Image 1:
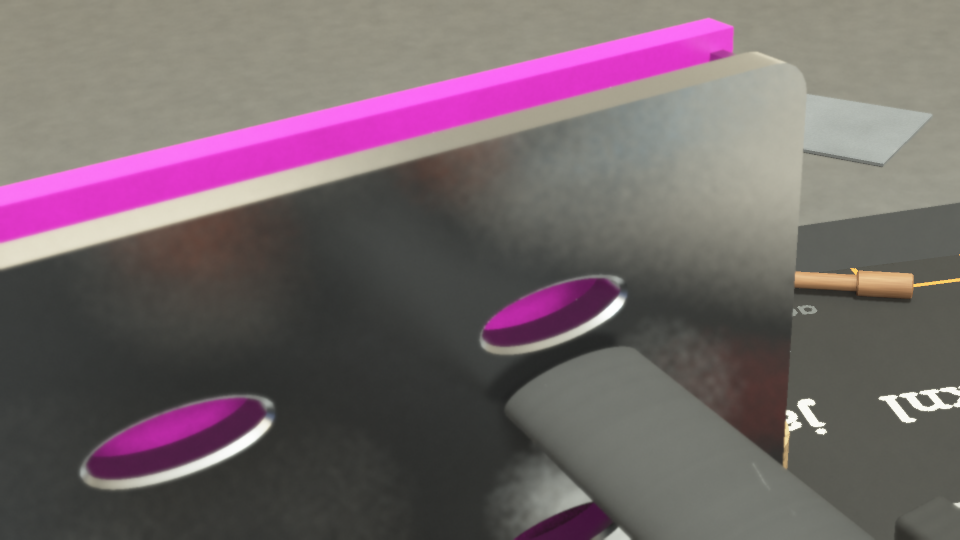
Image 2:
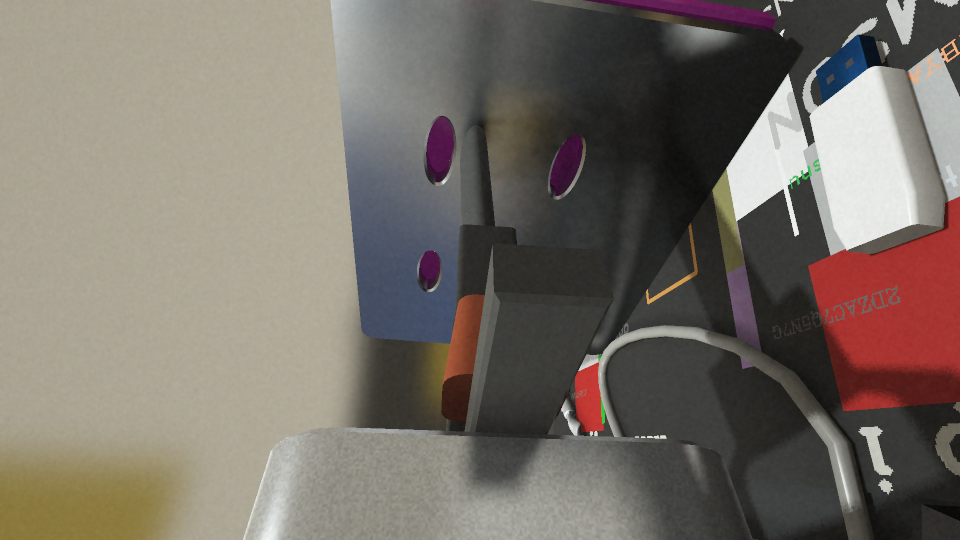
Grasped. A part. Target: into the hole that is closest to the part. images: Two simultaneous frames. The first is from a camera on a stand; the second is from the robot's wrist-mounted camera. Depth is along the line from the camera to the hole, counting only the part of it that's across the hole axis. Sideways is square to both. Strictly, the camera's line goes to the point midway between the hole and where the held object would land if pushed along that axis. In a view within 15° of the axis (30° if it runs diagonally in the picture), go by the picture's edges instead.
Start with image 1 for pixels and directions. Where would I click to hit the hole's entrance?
[556, 314]

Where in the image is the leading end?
[573, 382]

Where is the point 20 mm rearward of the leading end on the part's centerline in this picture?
[645, 446]

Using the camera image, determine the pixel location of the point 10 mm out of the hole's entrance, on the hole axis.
[590, 340]

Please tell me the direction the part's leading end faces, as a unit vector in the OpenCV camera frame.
[-0.50, -0.42, 0.76]

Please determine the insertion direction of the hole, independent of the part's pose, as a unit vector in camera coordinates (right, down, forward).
[-0.49, -0.38, 0.78]

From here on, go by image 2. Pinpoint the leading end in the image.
[473, 159]

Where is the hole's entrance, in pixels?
[439, 153]

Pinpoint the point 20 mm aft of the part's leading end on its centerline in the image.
[475, 196]

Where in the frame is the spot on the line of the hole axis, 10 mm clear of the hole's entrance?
[437, 170]

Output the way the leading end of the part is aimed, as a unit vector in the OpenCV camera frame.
[-0.04, -0.74, 0.67]

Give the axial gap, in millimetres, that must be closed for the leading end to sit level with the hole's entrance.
3 mm

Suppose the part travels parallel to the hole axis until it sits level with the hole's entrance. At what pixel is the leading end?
[473, 154]

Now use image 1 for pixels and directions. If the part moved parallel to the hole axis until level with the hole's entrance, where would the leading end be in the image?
[563, 374]

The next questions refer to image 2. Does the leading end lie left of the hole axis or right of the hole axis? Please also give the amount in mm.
12 mm right

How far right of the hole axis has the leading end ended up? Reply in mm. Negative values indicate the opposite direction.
12

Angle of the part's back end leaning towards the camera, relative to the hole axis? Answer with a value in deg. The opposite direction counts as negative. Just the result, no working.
0

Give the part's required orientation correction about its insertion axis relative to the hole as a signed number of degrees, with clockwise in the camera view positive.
3°

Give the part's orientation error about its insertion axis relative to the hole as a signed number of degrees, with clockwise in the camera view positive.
-3°

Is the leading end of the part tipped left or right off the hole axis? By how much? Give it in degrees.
3 degrees left

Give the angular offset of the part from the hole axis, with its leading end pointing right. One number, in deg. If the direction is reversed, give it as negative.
-3
